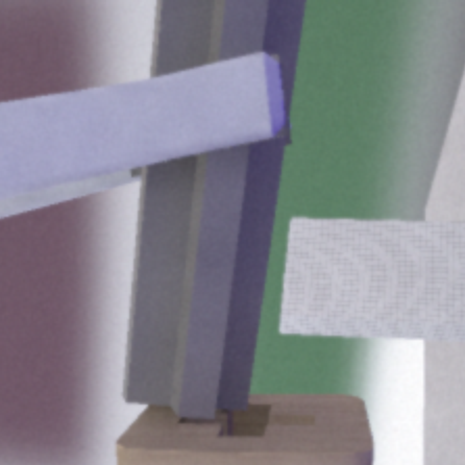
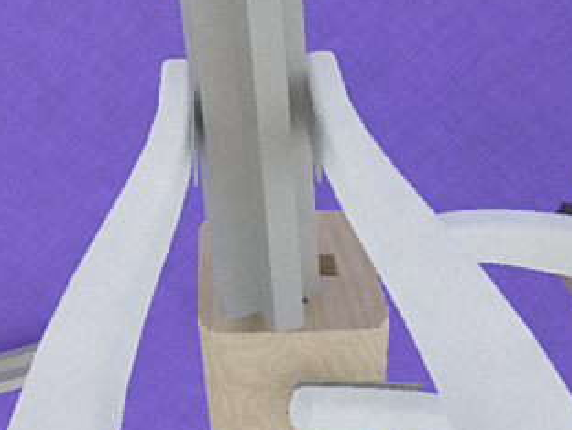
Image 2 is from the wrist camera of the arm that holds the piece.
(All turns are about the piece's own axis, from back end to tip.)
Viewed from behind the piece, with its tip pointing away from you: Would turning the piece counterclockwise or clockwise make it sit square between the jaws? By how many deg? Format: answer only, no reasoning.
Clockwise, 19.8 deg

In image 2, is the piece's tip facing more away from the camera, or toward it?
Away
